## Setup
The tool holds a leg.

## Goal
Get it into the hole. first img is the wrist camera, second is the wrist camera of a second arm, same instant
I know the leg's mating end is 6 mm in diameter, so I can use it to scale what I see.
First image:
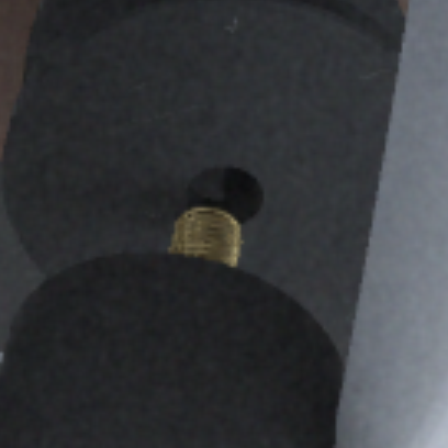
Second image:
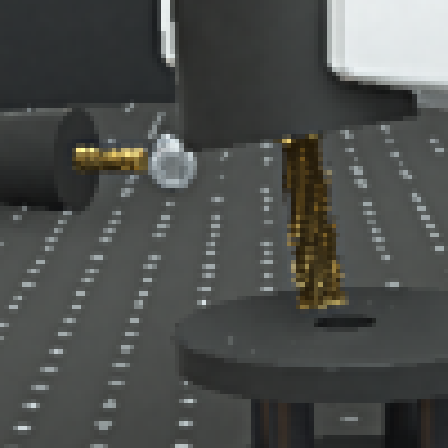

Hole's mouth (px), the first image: (224, 197)
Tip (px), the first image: (209, 230)
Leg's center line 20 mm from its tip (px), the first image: (171, 393)
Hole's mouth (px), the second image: (344, 322)
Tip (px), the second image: (321, 305)
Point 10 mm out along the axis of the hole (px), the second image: (343, 234)
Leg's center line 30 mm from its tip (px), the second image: (286, 32)
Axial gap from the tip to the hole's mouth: 2.1 mm
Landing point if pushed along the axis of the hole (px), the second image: (322, 324)
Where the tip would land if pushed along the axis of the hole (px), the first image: (208, 216)
